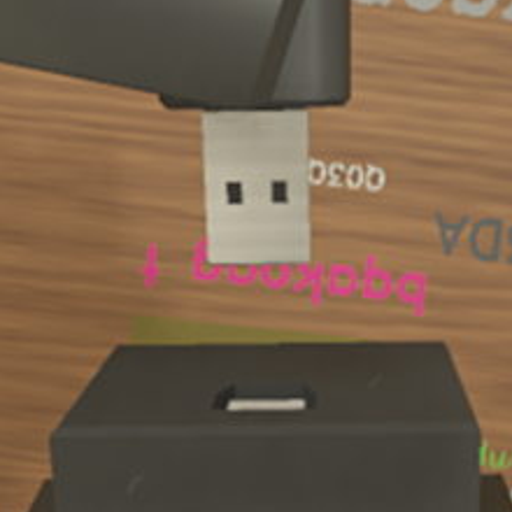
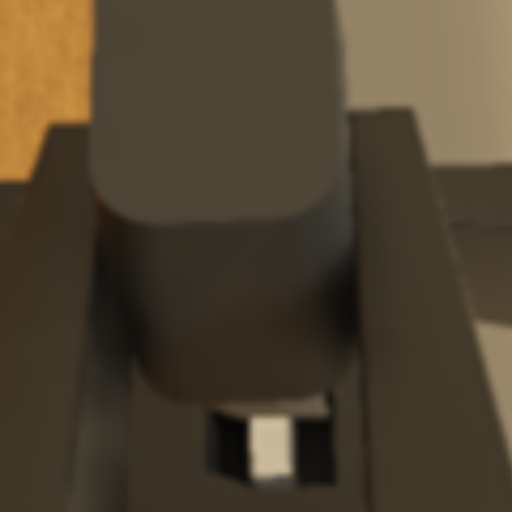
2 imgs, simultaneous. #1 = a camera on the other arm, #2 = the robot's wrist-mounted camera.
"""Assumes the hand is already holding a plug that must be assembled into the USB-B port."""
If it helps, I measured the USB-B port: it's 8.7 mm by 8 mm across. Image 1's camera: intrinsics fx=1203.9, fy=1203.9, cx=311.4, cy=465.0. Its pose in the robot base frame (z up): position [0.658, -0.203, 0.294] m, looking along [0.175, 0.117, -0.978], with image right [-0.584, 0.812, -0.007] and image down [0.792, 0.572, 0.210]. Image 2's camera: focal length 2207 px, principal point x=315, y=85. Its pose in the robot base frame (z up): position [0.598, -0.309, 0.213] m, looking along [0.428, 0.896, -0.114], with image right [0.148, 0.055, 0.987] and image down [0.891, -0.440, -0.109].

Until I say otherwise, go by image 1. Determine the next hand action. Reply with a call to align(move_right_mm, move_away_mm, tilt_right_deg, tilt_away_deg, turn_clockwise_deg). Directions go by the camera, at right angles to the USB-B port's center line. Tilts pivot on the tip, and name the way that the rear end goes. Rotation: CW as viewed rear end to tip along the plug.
align(0.0, 0.0, 0, 0, 0)
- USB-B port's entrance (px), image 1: x=266, y=395
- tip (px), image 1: x=261, y=258
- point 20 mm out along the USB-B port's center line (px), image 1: x=258, y=154
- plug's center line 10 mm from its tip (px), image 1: x=257, y=132
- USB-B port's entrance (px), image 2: x=269, y=420
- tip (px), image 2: x=258, y=352
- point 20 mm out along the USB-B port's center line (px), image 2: x=249, y=296
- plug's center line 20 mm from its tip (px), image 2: x=234, y=205
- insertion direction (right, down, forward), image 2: [0.03, 0.46, 0.89]
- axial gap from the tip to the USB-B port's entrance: 11.7 mm
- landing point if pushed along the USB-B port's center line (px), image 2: x=269, y=420
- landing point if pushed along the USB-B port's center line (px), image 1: x=266, y=395
